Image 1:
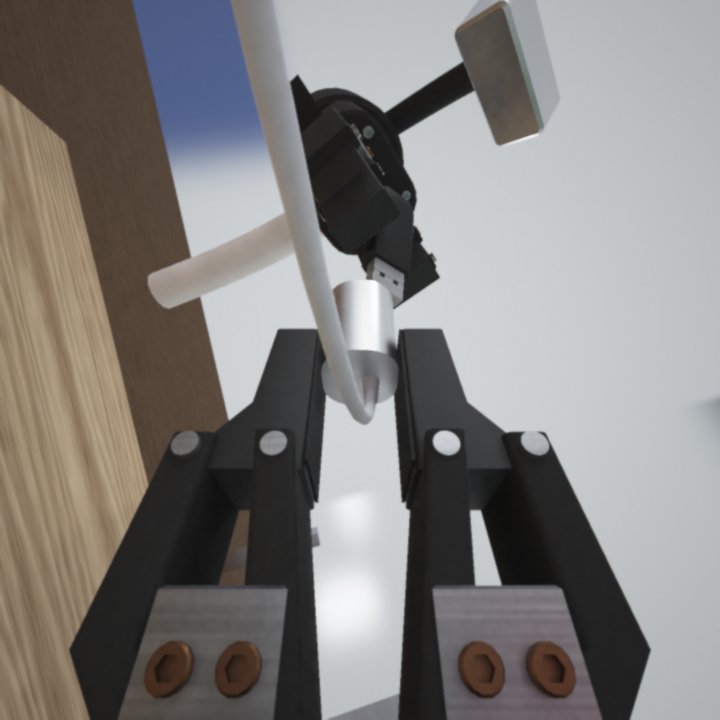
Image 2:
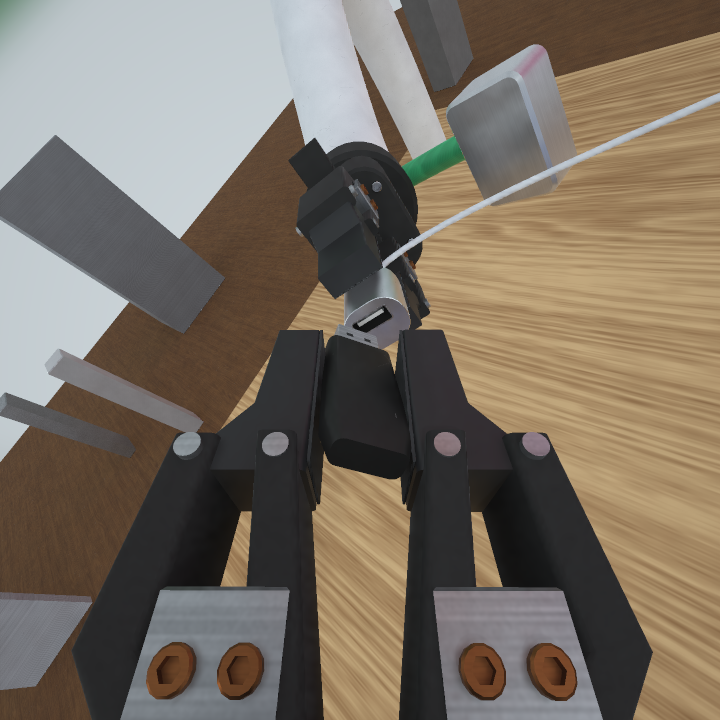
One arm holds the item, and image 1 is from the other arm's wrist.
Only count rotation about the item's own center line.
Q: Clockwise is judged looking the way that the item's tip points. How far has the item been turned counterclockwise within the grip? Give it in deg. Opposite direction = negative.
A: -21

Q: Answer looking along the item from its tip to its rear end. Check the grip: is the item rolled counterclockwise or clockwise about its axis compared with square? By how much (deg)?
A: 21 degrees counterclockwise

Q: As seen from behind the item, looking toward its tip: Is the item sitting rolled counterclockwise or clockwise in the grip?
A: clockwise

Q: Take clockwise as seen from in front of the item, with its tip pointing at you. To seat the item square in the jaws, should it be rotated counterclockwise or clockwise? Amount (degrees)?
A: 21 degrees clockwise
